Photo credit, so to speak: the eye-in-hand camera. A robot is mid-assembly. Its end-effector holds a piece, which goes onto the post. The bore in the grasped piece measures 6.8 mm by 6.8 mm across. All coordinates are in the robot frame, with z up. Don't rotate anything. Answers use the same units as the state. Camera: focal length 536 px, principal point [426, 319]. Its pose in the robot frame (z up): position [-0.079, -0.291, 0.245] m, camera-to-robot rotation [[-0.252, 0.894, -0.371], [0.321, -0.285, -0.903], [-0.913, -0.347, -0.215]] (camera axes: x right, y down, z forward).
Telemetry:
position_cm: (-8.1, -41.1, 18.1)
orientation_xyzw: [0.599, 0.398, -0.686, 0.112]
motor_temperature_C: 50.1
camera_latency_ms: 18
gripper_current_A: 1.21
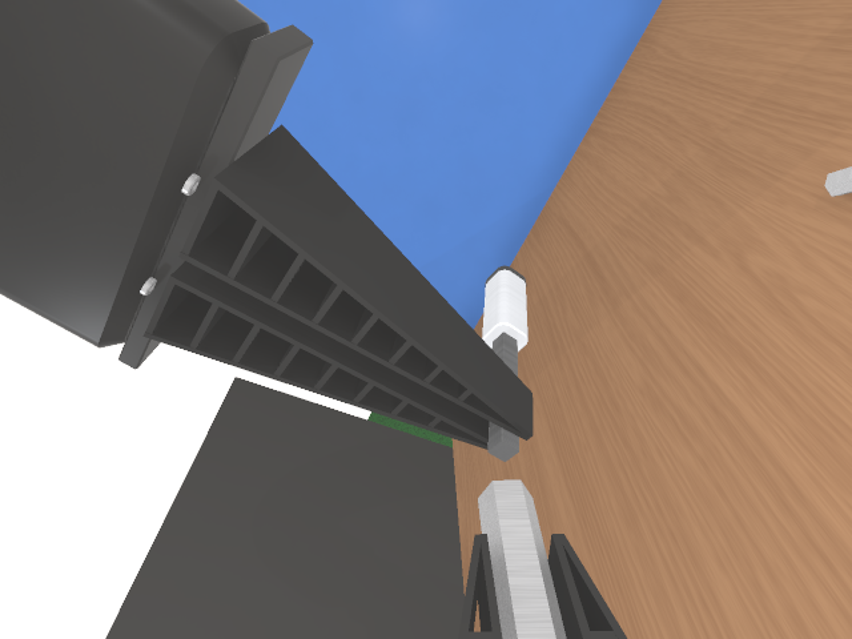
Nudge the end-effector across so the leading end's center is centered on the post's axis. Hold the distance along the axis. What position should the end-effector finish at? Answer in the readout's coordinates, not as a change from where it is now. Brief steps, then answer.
Now at (-8.1, -41.1, 18.1)
Move by (-0.1, 0.2, 0.2)
x: -8.1 - 0.1 = -8.2
y: -41.1 + 0.2 = -40.9
z: 18.1 + 0.2 = 18.3
Answer: (-8.2, -40.9, 18.3)
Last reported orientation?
[0.599, 0.398, -0.686, 0.112]
